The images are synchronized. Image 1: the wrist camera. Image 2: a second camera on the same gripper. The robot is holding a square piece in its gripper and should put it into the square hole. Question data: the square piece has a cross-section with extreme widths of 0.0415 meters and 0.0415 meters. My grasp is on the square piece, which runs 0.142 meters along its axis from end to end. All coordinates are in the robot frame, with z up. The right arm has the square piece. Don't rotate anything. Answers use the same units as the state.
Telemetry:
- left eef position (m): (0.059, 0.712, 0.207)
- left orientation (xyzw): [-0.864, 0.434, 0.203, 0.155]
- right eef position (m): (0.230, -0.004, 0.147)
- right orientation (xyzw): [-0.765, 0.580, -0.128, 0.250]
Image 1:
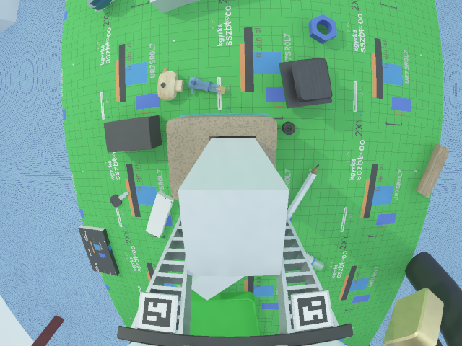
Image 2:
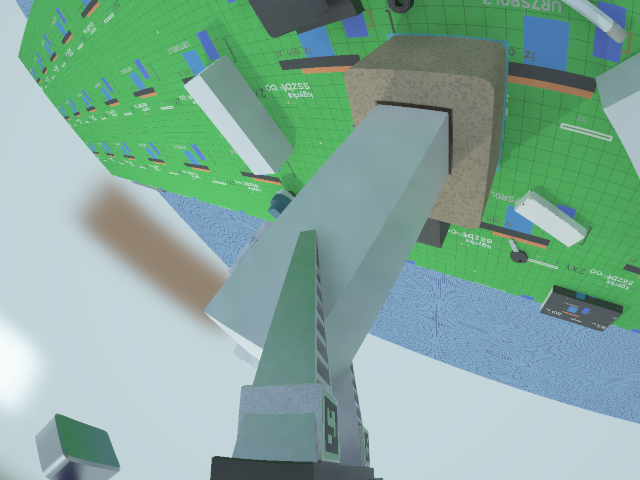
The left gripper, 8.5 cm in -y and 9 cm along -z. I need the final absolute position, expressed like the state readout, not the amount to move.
(0.059, 0.627, 0.117)
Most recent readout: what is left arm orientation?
[-0.864, 0.434, 0.203, 0.155]
